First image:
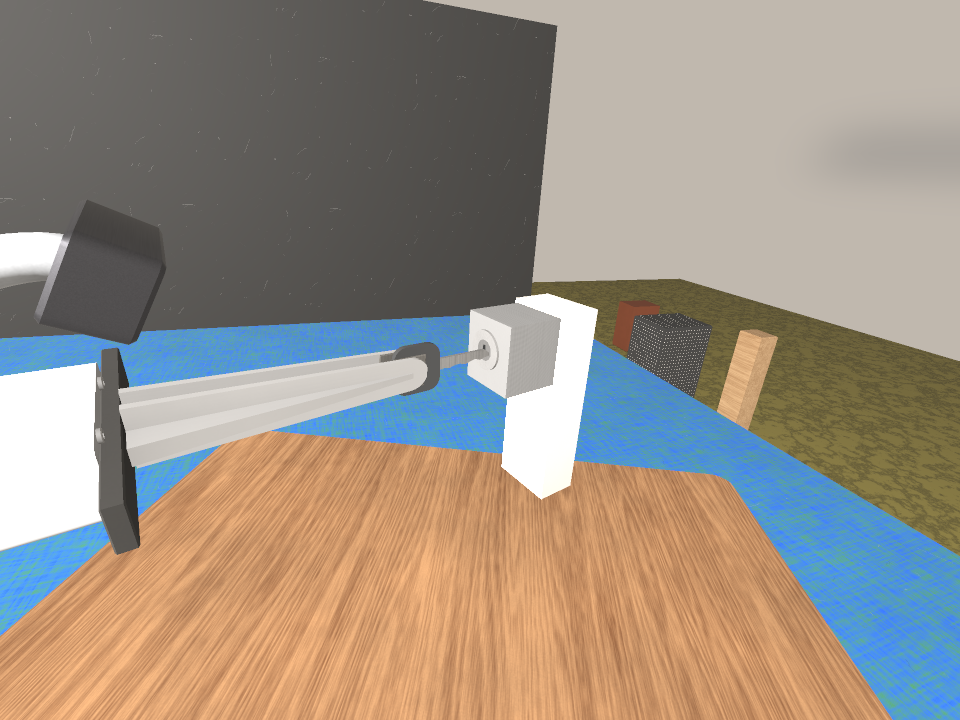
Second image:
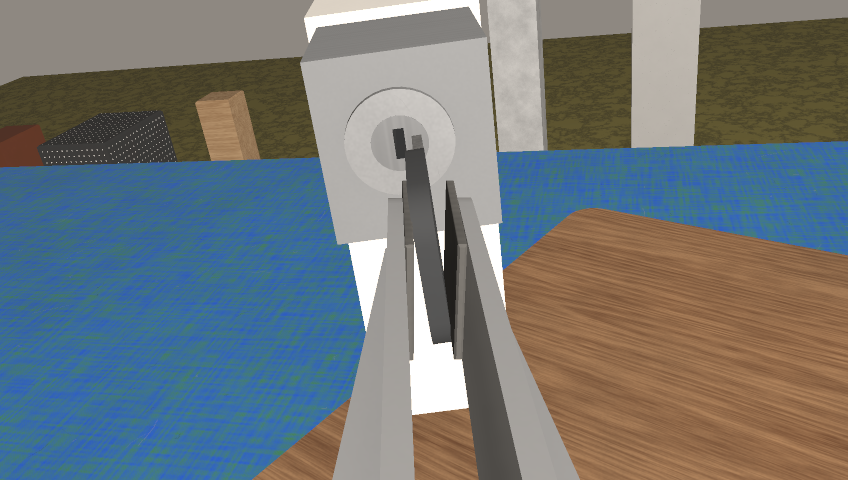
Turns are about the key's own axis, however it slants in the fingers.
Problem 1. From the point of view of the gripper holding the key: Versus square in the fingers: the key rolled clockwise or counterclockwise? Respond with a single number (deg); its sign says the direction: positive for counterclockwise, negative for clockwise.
9
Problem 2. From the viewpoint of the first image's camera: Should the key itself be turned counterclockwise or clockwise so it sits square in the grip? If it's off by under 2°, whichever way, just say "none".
Clockwise
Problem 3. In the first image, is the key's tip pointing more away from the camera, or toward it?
Away
